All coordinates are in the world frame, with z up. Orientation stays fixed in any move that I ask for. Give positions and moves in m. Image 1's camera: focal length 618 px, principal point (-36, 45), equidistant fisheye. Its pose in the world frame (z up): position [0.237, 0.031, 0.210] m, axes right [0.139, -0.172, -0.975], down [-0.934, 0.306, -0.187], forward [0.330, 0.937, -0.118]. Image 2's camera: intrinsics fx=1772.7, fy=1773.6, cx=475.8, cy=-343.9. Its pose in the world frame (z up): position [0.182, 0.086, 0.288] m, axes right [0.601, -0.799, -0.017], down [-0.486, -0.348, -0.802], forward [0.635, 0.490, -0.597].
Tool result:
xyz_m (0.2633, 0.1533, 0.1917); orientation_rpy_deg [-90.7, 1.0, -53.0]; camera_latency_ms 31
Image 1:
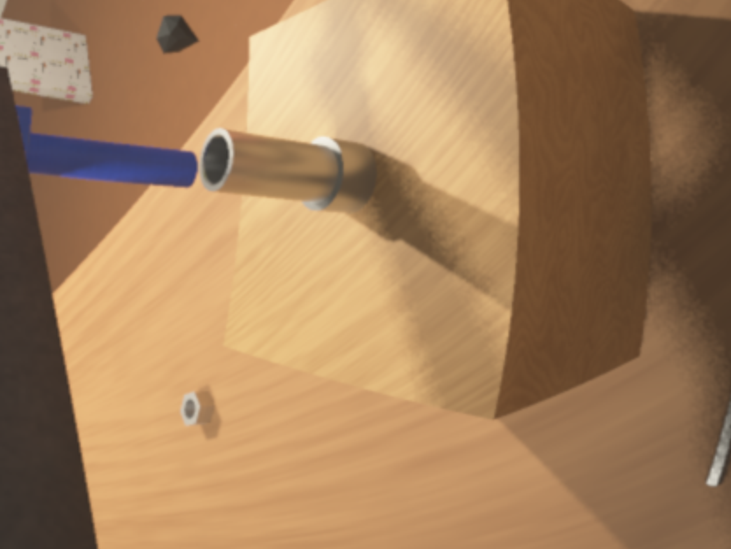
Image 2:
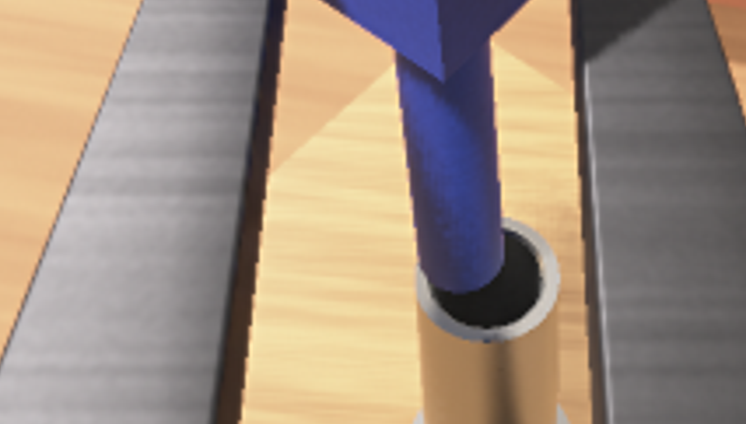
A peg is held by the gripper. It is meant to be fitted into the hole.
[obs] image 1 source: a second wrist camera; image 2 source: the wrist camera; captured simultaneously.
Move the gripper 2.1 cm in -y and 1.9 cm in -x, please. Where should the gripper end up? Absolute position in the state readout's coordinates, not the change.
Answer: (0.2443, 0.1323, 0.1917)
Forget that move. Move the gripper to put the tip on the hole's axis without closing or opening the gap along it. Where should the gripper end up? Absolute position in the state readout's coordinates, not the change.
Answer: (0.2661, 0.1524, 0.1917)
